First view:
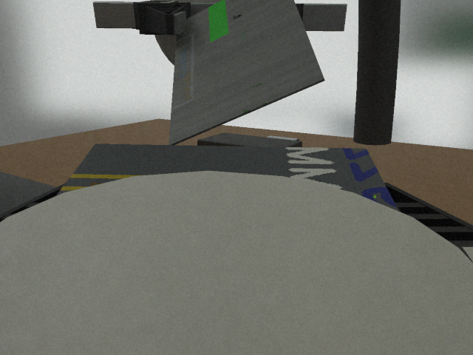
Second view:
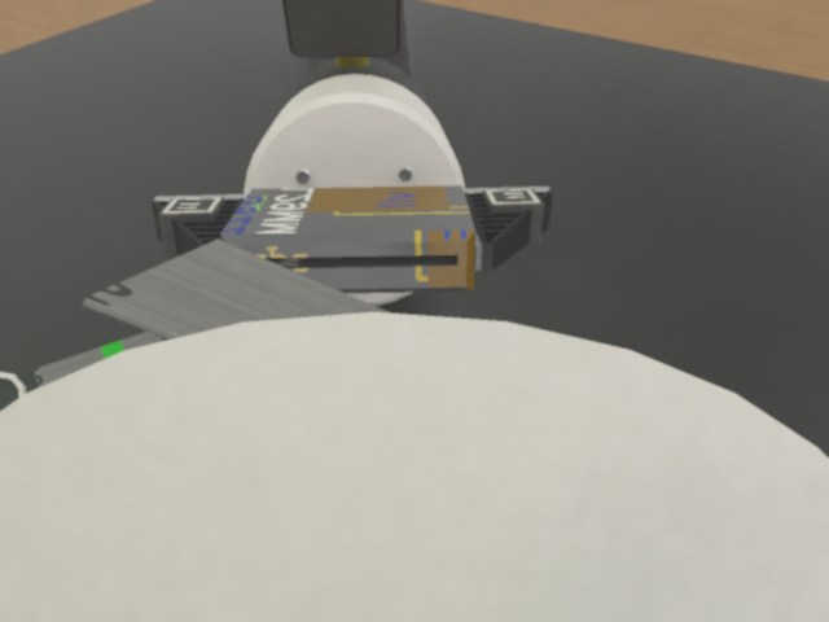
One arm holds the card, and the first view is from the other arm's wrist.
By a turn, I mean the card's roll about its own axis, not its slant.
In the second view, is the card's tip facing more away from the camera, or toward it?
away

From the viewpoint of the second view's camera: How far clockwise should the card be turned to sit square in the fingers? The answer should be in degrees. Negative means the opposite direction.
-24.8

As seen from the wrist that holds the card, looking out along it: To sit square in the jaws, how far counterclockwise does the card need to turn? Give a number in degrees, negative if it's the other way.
+24.8

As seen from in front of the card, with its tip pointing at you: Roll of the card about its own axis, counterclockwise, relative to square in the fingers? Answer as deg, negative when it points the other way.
+24.8

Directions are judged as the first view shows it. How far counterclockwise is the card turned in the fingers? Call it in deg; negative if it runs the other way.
+24.8
